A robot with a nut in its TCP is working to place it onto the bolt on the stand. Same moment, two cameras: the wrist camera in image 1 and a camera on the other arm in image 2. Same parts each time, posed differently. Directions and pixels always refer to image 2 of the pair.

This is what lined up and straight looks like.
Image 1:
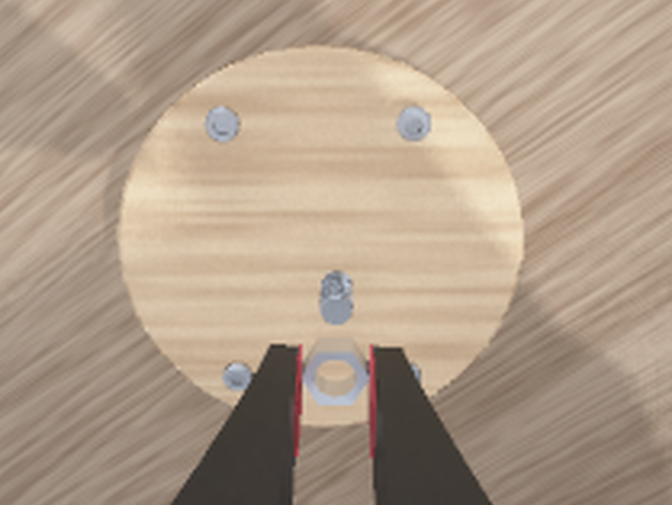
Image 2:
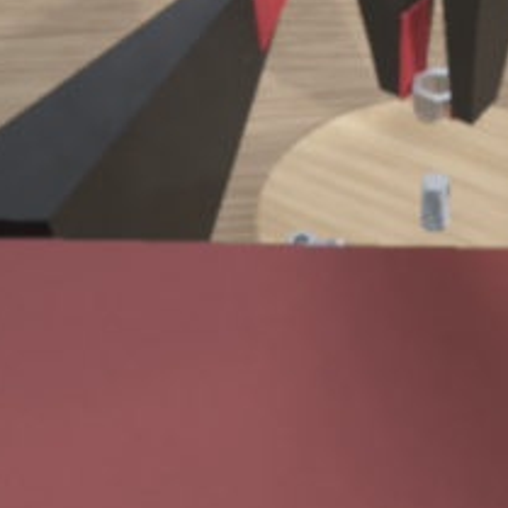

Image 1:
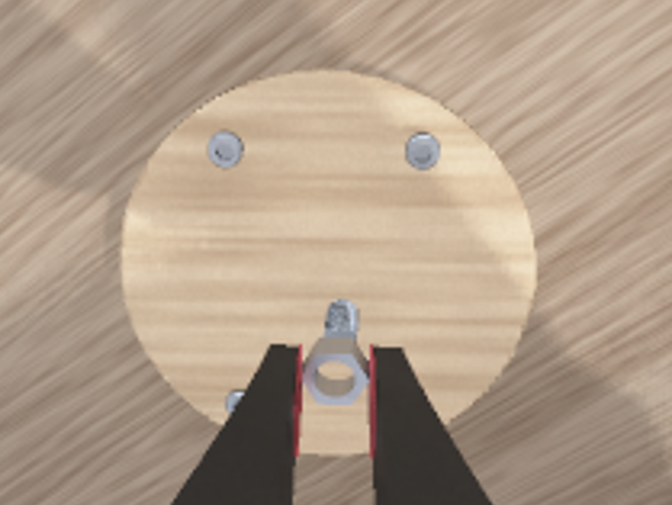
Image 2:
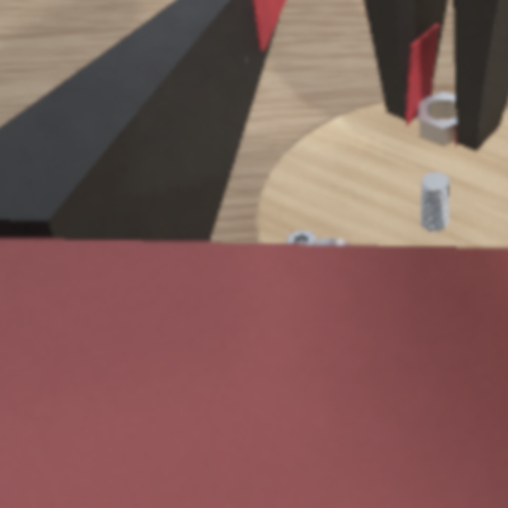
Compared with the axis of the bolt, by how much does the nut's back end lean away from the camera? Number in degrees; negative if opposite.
-1.8

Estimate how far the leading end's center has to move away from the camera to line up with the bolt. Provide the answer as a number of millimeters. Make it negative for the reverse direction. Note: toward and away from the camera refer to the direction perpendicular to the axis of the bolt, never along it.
-2.2

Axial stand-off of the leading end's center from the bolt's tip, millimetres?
11.9 mm

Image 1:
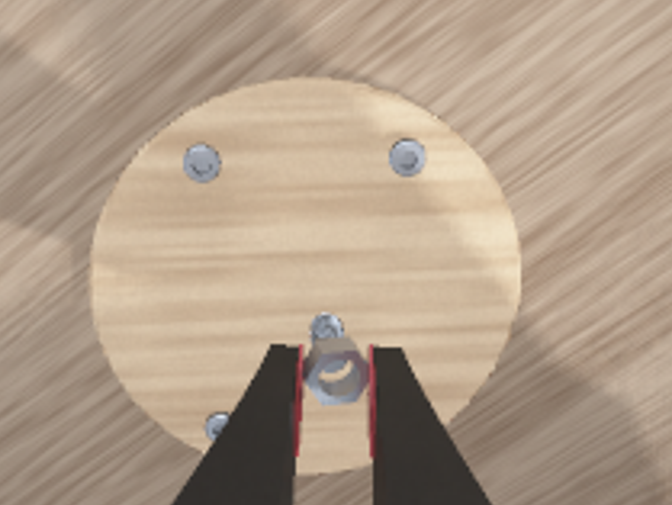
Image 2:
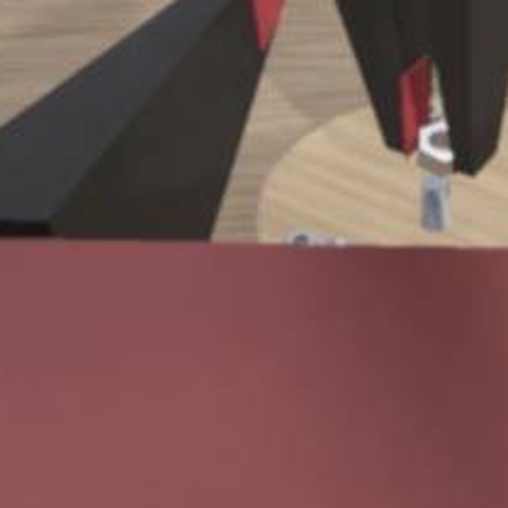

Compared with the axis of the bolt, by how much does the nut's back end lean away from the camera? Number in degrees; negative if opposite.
-4.5

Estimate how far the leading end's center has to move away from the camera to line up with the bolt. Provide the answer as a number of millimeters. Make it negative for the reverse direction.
-1.5

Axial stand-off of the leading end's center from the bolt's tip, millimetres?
4.7 mm
